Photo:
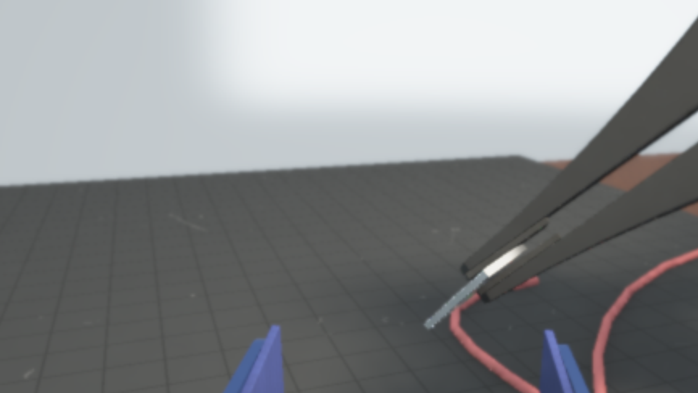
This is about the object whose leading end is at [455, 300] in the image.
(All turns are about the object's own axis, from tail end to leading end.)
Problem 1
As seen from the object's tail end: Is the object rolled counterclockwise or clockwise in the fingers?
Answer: clockwise
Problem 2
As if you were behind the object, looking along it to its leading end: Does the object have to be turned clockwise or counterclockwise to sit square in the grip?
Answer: counterclockwise
